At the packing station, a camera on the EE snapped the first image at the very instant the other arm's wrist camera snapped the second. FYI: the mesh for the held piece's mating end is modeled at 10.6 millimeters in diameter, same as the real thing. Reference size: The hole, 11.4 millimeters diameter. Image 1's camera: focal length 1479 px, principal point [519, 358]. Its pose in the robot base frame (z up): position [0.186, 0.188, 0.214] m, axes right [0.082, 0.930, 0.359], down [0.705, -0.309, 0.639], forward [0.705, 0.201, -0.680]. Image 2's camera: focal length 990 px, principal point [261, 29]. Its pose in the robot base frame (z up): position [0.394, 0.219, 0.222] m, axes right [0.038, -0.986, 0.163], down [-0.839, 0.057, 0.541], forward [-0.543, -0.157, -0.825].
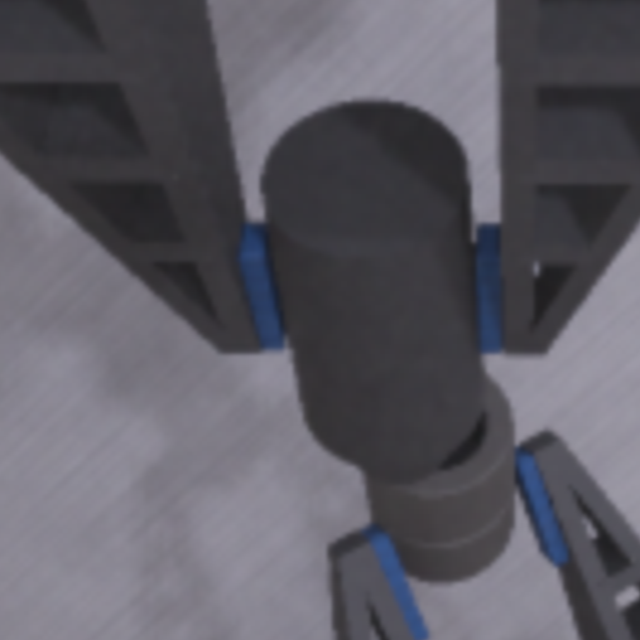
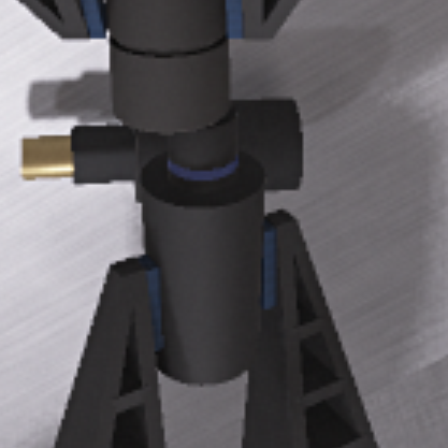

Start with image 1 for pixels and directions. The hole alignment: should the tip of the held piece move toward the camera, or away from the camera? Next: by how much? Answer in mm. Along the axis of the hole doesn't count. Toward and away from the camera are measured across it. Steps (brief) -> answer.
Image 1: tip at [400, 444], hole at [434, 423]
Image 2: tip at [202, 112], hole at [171, 108]
Let g be the gap along the axis, d the offset away from image 1's camera, and s the offset to the right in image 1
s ≈ -4.0 mm
In image 1 it looks -1.9 mm out along the axis: 0.51 g + 0.86 d + 0.02 s = -1.9
In image 2 it looks 0.7 mm out along the axis: 0.91 g - 0.39 d + 0.13 s = 0.7
Solving: g = 0.3 mm, d = -2.3 mm
Answer: 2.3 mm away
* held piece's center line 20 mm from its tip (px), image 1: [386, 336]
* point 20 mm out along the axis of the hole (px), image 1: [425, 319]
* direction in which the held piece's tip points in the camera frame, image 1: [0.00, 0.57, 0.82]
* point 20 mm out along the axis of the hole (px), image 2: [175, 225]
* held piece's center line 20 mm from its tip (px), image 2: [203, 227]
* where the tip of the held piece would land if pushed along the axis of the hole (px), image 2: [202, 110]
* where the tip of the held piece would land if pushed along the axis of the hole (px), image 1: [400, 446]
